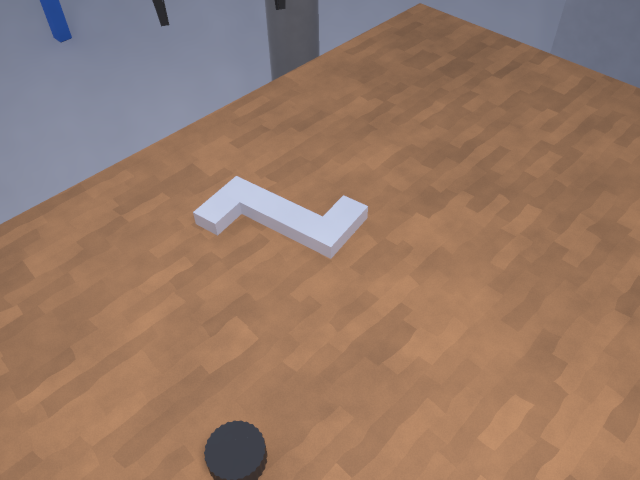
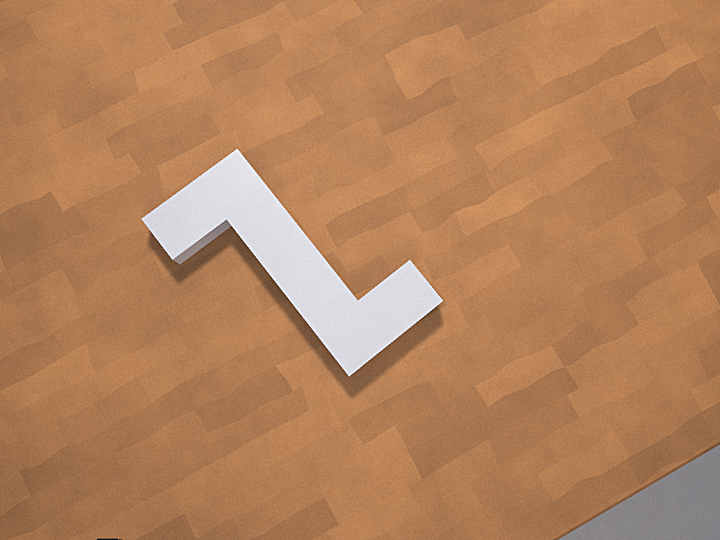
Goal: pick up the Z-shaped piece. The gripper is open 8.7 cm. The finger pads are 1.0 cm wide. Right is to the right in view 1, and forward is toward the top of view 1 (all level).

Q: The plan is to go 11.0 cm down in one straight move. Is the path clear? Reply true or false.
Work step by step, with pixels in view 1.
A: Path of the gripper's tip: (224, 17) to (240, 130)
Height above the table: 14.2 cm to 3.1 cm
Nothing is in the way.
Answer: true
